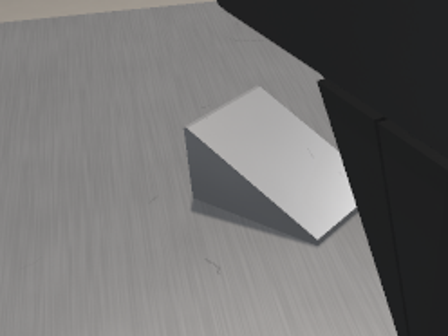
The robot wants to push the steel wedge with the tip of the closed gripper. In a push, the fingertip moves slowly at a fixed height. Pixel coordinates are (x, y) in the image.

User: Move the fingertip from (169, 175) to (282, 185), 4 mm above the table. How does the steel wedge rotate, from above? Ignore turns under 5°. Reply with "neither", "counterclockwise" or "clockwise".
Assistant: counterclockwise
